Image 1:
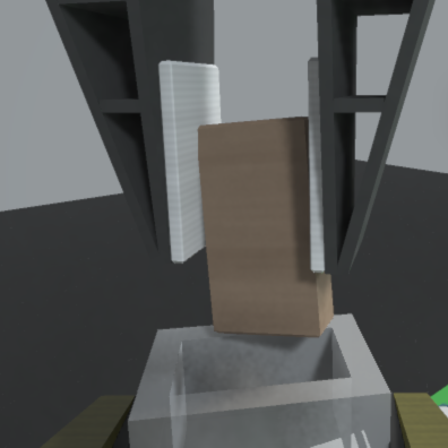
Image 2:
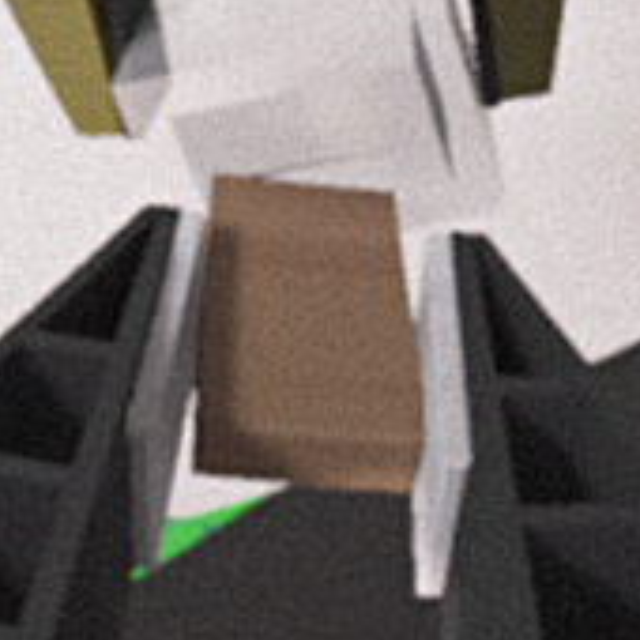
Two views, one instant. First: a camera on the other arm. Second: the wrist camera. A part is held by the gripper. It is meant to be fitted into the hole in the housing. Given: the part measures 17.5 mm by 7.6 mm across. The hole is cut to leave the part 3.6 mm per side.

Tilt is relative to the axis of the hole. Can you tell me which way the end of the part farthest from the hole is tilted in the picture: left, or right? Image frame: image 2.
Right
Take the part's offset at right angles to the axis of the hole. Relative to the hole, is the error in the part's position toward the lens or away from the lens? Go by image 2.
Away from the lens
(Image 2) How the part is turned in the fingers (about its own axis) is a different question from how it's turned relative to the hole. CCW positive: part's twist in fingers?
-4.7°
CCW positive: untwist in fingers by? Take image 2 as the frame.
+4.7°
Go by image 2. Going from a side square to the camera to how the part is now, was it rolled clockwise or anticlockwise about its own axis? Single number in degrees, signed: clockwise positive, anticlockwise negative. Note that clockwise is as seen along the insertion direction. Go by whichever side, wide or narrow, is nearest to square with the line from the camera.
9.1
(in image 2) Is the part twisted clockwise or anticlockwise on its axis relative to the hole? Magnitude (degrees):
25.4° clockwise
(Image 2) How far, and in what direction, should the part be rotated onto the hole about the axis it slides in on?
25.4 degrees counterclockwise
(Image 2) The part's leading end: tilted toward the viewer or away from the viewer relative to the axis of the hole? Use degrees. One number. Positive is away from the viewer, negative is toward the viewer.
-5.1
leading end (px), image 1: [274, 327]
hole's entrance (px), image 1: [260, 357]
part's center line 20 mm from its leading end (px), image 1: [264, 203]
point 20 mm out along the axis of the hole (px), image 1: [256, 229]
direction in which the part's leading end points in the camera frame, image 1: [0.07, 0.99, 0.08]
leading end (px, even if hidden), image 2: [298, 207]
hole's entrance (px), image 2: [311, 154]
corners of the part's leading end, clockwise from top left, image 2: [218, 173], [387, 190], [376, 238], [211, 222]
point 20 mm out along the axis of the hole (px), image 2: [299, 273]
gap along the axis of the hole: 2.4 mm
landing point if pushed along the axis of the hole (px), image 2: [300, 194]
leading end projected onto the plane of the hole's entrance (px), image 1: [275, 341]
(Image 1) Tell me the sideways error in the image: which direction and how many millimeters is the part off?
Right, 2.4 mm
